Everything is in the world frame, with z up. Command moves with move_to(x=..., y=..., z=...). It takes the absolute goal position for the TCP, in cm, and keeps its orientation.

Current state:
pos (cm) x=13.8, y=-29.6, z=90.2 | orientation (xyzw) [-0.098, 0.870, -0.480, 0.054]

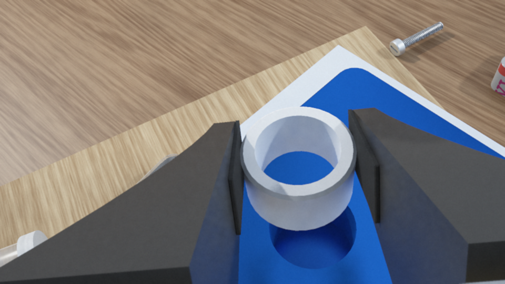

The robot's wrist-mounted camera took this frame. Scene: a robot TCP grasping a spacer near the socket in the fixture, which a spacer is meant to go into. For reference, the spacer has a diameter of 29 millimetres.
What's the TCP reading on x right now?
13.8 cm
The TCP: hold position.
move_to(x=13.8, y=-29.6, z=90.2)
